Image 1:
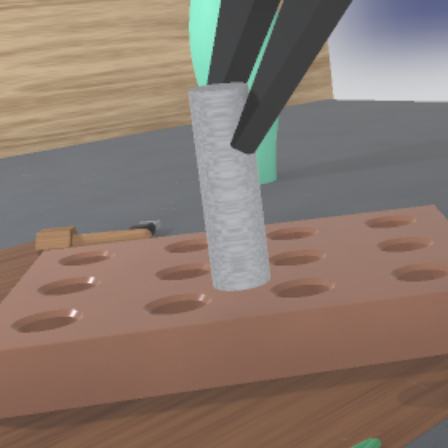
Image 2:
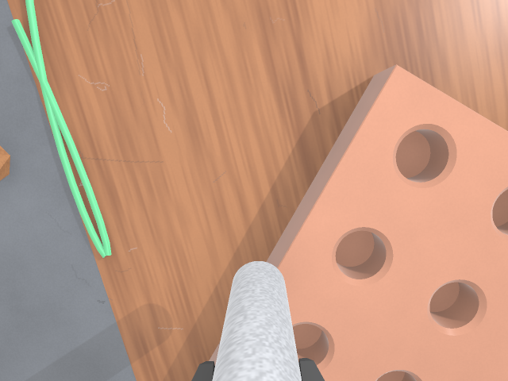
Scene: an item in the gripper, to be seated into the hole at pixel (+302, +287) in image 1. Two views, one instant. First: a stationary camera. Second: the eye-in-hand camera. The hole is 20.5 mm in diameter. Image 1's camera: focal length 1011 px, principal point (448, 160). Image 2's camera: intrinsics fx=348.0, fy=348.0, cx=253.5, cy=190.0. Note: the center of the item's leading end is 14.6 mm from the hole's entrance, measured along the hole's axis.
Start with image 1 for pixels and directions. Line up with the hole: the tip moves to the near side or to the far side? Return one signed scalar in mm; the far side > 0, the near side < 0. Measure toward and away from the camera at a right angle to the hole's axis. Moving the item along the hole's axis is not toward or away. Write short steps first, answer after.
Image 1: tip at (241, 281), hole at (302, 287)
Image 2: tip at (258, 286), hole at (305, 349)
Let g be the gap along the axis, d the offset away from image 1's camera, and s the offset to the right in image 1
s ≈ -20.7 mm
In image 1 it looks 4.5 mm out along the axis: 0.96 g + 0.28 d + 0.01 s = 4.5
In image 2 it looks -10.5 mm across the axis (right is positive): 0.73 d - 0.68 s = -10.5
Solving: g = 14.7 mm, d = -33.7 mm
Answer: 33.7

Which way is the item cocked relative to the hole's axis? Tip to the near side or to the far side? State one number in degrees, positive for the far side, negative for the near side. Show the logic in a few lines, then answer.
If it were straight, the item would be seen about 75° from end-on
It's seen about 73° from end-on
Its rear end leans 75 - 73 = 2° to the near side, so its tip points to the far side
Answer: 2

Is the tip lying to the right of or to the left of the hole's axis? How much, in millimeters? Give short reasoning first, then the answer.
Tip at (241, 281), hole at (302, 287)
Gap along the axis ≈ 14.6 mm
Pushed straight in, it lands at (246, 322)
Its miss has a component of 59.3 px left
Scale that way ≈ 2.87 px/mm
Offset = 59.3 / 2.87 = 20.7 mm
Answer: 20.7 mm left

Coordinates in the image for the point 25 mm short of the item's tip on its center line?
(233, 209)

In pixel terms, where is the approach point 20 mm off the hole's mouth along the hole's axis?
(297, 235)

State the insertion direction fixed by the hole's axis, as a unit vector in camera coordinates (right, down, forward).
[0.08, 0.98, 0.17]

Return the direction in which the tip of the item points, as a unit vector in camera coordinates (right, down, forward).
[0.07, 0.98, 0.21]

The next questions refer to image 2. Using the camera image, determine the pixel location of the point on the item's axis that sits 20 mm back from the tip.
(258, 313)

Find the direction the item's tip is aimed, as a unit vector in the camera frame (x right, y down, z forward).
[0.02, -0.13, 0.99]

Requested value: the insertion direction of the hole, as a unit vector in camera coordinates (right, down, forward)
[-0.01, -0.16, 0.99]

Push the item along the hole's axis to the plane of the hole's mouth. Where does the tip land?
(257, 270)
